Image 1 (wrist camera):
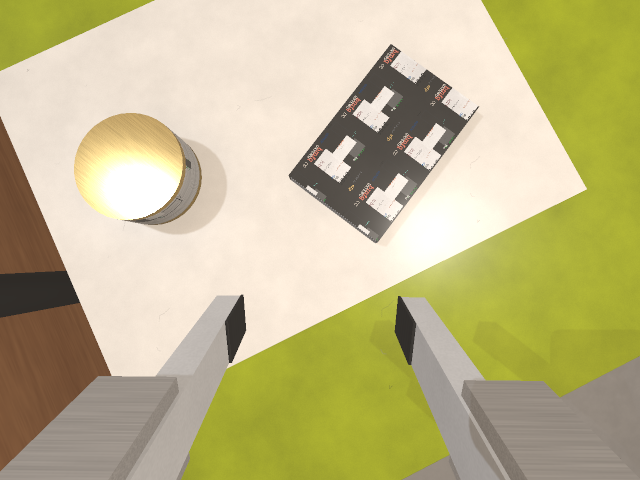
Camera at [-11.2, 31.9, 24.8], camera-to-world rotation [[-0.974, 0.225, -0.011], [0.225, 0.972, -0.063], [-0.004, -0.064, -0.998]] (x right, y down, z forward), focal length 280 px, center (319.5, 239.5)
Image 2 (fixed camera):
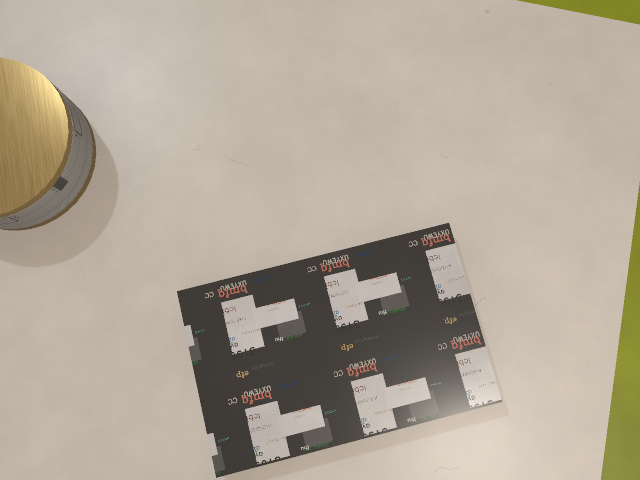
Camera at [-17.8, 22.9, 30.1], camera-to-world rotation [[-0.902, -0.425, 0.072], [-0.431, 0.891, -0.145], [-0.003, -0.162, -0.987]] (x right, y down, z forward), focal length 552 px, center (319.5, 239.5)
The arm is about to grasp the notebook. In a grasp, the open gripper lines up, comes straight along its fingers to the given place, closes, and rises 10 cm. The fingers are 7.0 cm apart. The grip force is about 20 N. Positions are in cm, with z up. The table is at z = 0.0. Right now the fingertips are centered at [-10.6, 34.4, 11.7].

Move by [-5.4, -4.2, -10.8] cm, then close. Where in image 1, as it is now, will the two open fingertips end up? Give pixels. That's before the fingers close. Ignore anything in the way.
[330, 225] and [412, 225]

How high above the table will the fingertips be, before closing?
0.9 cm

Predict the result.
It slips out as the fingers close.

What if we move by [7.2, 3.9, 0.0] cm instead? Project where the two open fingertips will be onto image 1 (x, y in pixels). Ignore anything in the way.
[108, 433] and [262, 435]

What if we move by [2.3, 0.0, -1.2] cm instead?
[207, 318] and [345, 319]

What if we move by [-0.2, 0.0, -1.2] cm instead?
[255, 306] and [393, 308]

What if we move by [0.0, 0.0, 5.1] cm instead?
[195, 348] and [445, 350]

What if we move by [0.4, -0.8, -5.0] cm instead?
[257, 286] and [366, 287]

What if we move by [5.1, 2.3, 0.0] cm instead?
[147, 388] and [300, 390]

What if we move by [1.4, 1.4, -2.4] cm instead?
[237, 335] and [365, 337]
